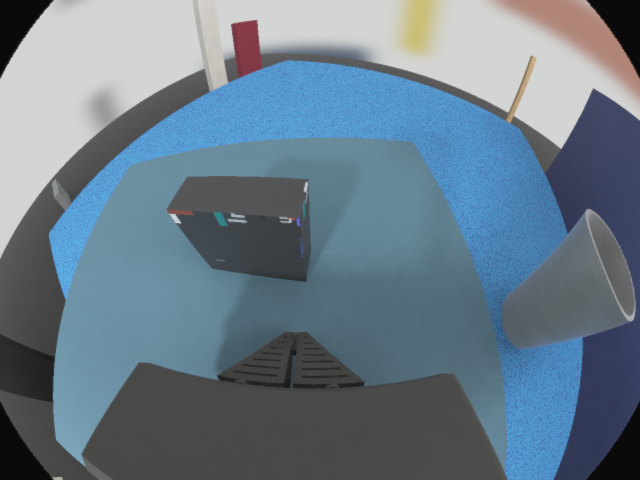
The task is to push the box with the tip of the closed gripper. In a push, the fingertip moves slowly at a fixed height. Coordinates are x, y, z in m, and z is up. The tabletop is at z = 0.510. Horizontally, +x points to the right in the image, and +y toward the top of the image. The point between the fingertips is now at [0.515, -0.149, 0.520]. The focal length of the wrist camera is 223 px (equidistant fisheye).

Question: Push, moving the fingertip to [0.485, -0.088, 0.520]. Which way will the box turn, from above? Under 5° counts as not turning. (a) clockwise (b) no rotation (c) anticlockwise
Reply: c
